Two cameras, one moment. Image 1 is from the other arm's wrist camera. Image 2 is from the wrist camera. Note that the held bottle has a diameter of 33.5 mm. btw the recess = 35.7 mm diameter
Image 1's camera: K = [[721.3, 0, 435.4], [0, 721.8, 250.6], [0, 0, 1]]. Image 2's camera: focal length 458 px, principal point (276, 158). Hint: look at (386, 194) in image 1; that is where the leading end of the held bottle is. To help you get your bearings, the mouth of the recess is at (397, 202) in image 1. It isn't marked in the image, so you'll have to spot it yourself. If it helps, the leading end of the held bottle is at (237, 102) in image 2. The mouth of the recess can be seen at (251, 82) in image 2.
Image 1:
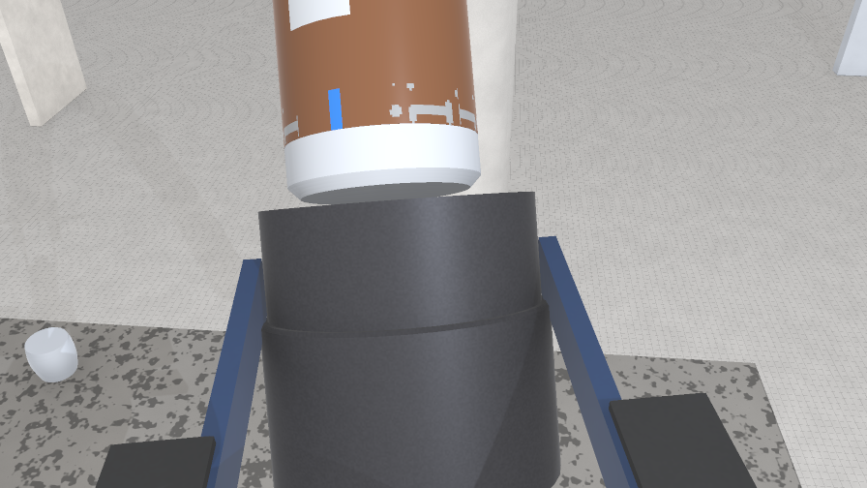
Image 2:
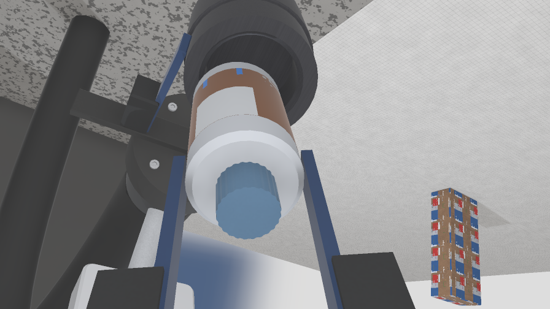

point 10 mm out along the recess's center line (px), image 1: (393, 148)
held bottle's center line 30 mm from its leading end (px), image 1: (372, 23)
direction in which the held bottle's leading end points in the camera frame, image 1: [0.08, 1.00, -0.02]
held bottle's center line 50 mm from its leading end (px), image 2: (244, 170)
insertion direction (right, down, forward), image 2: [-0.09, -0.57, 0.81]
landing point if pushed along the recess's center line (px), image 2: (236, 100)
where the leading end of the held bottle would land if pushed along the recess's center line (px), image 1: (386, 202)
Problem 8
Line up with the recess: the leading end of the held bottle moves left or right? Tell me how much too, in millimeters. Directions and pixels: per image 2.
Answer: right, 6.0 mm
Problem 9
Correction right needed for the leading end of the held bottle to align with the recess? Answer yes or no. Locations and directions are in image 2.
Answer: yes
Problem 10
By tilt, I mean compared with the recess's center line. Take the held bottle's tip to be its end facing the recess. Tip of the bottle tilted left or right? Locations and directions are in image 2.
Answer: Left
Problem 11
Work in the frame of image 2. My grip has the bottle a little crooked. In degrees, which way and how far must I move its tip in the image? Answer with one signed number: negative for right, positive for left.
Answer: -2°
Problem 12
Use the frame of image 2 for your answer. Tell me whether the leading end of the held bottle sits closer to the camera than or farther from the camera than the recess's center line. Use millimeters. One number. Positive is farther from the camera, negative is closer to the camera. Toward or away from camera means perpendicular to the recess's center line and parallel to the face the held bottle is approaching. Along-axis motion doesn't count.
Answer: 7.4
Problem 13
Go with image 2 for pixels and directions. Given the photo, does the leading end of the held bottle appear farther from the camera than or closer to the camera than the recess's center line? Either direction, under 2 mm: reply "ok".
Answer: farther
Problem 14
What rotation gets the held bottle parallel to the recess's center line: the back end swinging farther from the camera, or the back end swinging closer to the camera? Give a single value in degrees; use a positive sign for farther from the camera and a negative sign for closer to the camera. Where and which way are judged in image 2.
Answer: 4
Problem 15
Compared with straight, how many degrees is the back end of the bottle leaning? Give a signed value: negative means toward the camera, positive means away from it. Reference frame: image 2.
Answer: -4°
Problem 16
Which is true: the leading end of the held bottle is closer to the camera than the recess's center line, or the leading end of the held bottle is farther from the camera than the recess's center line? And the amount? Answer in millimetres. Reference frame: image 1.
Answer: closer, 9.3 mm
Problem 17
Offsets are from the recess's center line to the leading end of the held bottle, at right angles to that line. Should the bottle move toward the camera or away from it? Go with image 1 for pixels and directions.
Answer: away
